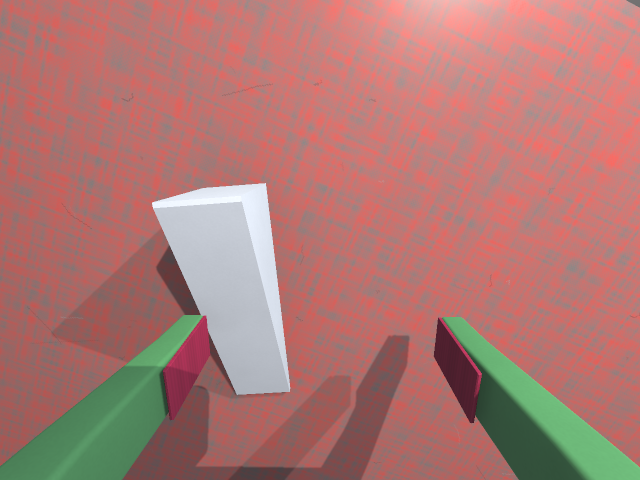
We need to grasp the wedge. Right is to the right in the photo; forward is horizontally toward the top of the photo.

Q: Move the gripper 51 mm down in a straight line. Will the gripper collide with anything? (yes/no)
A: yes
